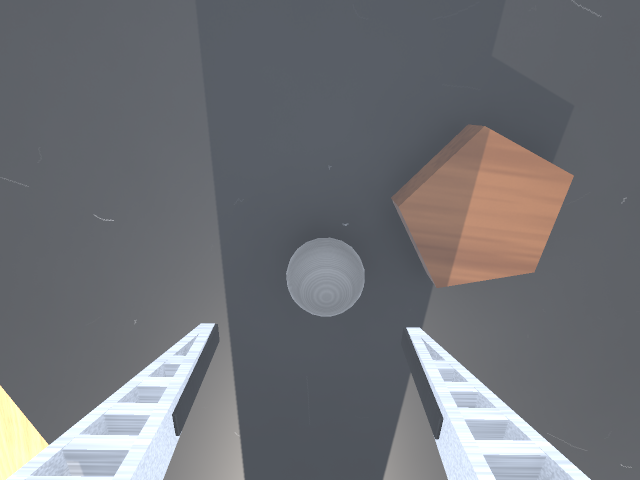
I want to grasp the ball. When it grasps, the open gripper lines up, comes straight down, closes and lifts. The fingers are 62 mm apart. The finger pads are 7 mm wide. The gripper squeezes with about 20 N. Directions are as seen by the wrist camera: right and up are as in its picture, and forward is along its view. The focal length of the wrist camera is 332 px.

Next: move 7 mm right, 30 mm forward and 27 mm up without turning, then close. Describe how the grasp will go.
A finger catches its edge, and pushes it aside.

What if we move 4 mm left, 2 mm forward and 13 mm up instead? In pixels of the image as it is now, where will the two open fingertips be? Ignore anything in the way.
[208, 291] and [388, 295]

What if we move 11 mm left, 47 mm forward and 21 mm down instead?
[226, 348] and [355, 351]

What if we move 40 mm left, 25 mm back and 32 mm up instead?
[35, 238] and [273, 244]

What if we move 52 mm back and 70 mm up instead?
[130, 25] and [472, 38]

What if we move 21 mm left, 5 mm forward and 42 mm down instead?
[161, 449] and [338, 451]

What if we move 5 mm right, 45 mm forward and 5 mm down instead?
[259, 315] and [389, 318]

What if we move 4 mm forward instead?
[222, 329] and [399, 332]
